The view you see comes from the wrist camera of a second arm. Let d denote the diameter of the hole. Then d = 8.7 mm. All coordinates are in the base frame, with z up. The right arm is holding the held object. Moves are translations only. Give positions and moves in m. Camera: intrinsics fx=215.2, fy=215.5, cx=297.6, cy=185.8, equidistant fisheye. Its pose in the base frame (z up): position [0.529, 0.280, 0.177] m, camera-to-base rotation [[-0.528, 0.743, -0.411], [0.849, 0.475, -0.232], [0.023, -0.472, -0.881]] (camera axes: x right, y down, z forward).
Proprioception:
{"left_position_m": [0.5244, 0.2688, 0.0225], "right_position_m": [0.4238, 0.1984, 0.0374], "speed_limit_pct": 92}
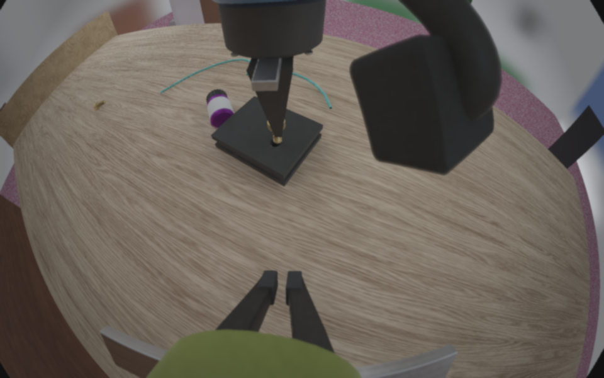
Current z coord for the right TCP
0.0374

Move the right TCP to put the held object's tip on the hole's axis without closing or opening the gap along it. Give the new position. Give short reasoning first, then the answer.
Now at [0.4238, 0.1984, 0.0374]
Move by [0.0033, -0.0005, 0.0000]
x: 0.4238 + 0.0033 = 0.4271
y: 0.1984 - 0.0005 = 0.1979
z: 0.0374 + 0.0000 = 0.0374
=> [0.4271, 0.1979, 0.0374]

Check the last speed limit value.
92%
